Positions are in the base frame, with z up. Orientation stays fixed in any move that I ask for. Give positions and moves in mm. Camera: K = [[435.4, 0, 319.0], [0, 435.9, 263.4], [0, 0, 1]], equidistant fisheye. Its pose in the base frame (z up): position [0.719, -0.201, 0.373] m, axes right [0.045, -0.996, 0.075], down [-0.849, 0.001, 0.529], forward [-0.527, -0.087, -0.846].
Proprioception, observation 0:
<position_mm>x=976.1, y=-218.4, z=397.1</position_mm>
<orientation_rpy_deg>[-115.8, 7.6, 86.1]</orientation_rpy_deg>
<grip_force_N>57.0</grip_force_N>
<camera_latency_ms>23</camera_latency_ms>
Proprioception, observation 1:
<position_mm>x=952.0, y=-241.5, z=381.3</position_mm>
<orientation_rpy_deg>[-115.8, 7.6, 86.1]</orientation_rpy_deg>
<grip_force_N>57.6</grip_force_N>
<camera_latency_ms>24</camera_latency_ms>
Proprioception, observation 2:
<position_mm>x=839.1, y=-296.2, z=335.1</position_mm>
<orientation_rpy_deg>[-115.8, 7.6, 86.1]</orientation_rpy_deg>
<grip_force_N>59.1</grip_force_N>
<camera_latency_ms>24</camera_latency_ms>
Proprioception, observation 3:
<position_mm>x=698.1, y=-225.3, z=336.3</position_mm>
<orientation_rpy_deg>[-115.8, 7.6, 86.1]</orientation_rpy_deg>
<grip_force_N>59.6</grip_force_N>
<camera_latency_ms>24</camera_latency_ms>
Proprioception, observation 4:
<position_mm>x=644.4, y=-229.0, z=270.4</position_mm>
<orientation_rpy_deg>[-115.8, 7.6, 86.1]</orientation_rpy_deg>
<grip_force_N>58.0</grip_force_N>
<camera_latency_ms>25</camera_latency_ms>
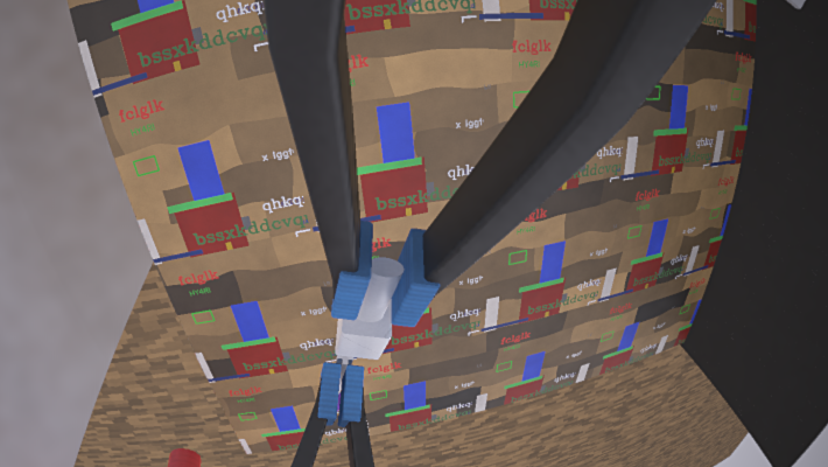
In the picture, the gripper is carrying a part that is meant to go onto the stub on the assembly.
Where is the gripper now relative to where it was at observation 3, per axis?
x=-53.7, y=-3.7, z=-65.9
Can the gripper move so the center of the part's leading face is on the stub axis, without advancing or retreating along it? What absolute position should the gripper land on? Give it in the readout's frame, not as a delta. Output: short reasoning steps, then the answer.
Now at x=644.4, y=-229.0, z=270.4
Move by x=0.6, y=1.5, z=-1.3
x: 644.4 + 0.6 = 645.0
y: -229.0 + 1.5 = -227.5
z: 270.4 - 1.3 = 269.1
Final answer: x=645.0, y=-227.5, z=269.1
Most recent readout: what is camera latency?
25 ms
